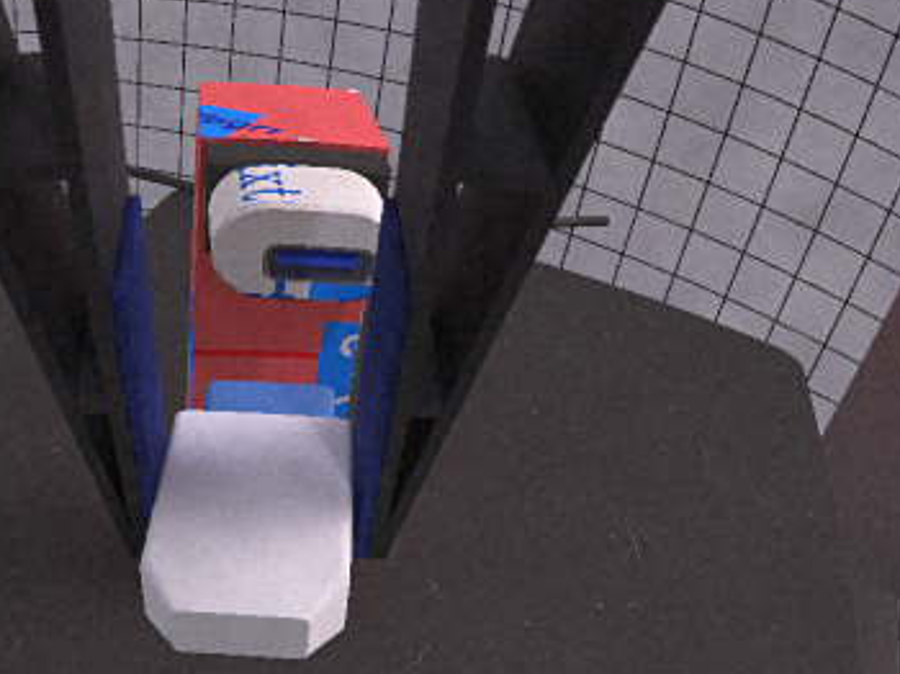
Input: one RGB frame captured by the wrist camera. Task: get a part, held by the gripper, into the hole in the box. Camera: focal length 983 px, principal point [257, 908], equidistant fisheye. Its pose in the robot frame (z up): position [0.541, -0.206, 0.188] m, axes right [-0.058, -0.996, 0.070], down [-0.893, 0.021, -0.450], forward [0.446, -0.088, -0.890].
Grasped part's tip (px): [270, 396]
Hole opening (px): [319, 264]
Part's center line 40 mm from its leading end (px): [244, 595]
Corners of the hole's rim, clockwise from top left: [268, 247], [373, 253], [369, 282], [265, 275]
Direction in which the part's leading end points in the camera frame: [0.08, -0.90, 0.43]
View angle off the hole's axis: 26.7°
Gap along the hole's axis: 45.7 mm
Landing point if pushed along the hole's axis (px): [252, 260]
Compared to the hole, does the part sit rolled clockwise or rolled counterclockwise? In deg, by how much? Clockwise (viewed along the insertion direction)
Counterclockwise, 3.6°
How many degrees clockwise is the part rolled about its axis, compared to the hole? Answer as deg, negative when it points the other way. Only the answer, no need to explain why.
-3.6
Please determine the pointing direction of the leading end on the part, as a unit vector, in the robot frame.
[0.99, -0.14, 0.03]
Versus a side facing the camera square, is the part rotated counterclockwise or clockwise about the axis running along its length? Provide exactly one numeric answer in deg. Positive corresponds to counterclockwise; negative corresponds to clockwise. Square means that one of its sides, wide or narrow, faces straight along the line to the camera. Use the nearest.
5.1
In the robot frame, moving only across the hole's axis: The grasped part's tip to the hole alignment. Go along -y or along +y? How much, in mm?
-y, 11.8 mm
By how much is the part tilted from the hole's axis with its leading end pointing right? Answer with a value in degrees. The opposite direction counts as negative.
8.2
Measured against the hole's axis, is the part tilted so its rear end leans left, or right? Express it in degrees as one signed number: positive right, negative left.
-8.2
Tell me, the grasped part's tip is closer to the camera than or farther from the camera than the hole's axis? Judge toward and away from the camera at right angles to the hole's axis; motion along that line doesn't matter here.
Closer
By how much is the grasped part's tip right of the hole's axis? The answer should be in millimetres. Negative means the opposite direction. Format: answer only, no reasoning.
-11.4
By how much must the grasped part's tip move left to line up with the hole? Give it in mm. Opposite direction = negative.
-11.4
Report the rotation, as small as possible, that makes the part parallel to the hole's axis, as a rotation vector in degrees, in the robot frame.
[0, 2, 8]
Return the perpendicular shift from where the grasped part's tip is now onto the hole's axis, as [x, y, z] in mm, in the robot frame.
[0.0, -11.8, 0.0]
